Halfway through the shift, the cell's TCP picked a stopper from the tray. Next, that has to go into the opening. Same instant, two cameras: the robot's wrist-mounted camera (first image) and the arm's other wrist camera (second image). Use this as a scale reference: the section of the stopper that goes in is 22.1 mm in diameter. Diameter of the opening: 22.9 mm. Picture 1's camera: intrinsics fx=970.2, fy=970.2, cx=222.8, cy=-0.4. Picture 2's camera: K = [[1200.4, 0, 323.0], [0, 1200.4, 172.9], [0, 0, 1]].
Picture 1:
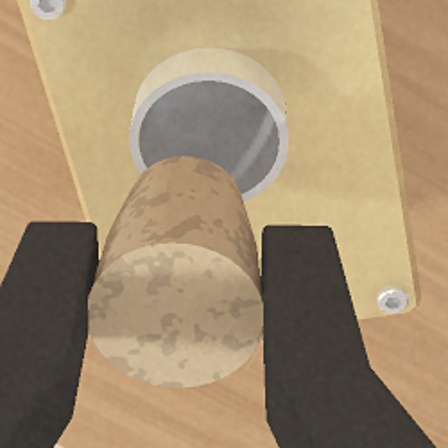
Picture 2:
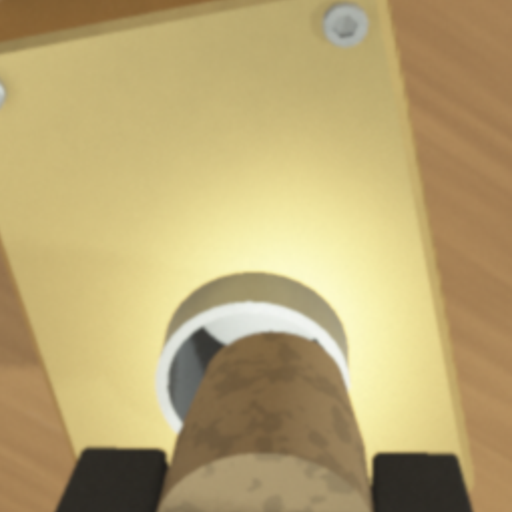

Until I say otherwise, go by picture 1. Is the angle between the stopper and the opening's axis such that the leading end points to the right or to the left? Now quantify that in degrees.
1° right

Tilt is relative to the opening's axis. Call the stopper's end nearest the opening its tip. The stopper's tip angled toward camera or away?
away

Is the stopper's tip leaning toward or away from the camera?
It's leaning away from the camera.

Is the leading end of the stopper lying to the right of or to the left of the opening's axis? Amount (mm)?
3.1 mm left

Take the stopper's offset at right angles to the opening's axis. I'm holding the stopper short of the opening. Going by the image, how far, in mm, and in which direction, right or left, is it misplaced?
3.1 mm, left

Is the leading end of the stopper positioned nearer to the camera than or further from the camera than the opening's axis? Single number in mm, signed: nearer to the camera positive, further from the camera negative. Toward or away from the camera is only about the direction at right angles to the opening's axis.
-6.0

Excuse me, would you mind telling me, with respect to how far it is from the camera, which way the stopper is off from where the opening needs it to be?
Too far from the camera
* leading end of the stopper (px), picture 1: (185, 205)
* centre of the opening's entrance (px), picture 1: (208, 142)
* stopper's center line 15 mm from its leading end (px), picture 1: (180, 265)
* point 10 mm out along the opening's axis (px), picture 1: (207, 177)
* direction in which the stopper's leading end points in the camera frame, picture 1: [0.02, -0.37, 0.93]
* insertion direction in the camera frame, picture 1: [0.01, -0.41, 0.91]
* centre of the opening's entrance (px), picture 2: (252, 387)
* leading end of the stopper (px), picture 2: (274, 390)
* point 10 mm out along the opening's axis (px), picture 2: (247, 432)
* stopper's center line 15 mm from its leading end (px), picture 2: (269, 470)
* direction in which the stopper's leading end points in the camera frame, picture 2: [0.00, -0.45, 0.90]
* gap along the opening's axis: 9.2 mm
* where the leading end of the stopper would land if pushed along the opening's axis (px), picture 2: (277, 350)
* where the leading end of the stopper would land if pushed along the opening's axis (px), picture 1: (188, 172)
